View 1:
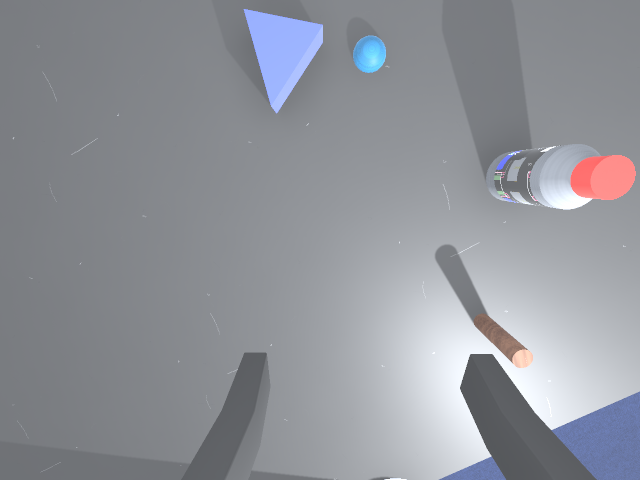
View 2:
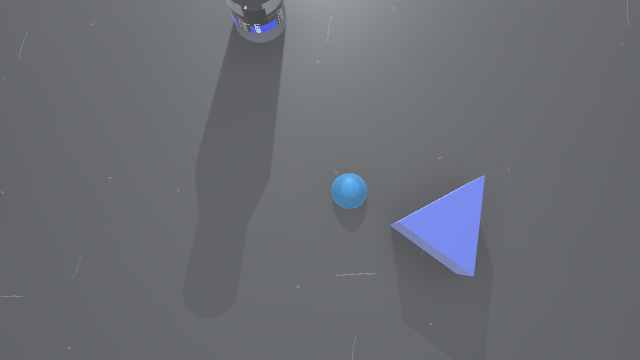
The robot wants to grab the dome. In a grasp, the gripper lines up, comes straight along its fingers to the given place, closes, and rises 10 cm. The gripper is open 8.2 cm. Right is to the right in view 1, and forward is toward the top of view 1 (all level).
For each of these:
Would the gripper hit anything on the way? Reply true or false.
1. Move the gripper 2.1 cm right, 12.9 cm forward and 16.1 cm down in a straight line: false
